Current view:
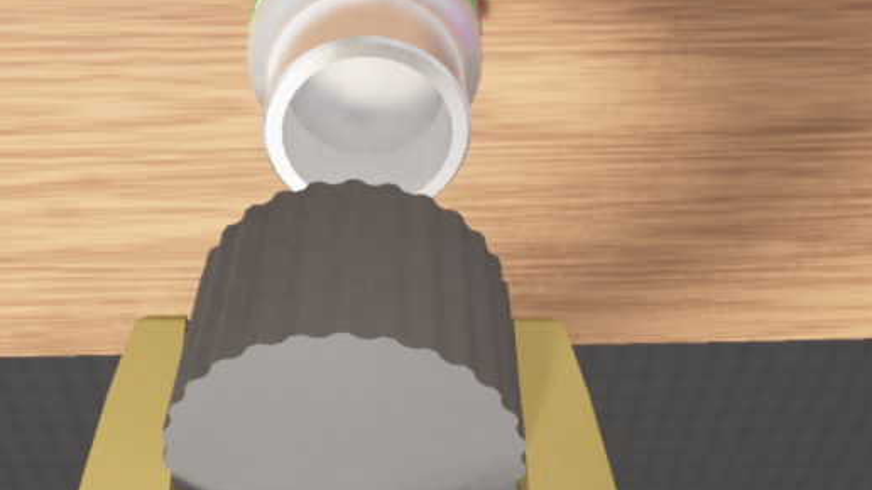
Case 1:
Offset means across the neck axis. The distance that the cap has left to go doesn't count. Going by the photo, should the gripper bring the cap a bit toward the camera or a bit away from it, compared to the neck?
A bit toward the camera, 1 mm.

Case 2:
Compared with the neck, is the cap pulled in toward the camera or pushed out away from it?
Pushed out

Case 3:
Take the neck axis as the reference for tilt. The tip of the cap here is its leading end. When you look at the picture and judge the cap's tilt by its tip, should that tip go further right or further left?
The tip should go further left.

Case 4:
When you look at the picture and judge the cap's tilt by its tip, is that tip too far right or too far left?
The tip is too far right.

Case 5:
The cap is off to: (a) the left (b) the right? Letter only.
a

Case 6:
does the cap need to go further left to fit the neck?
no

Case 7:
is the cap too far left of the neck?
yes
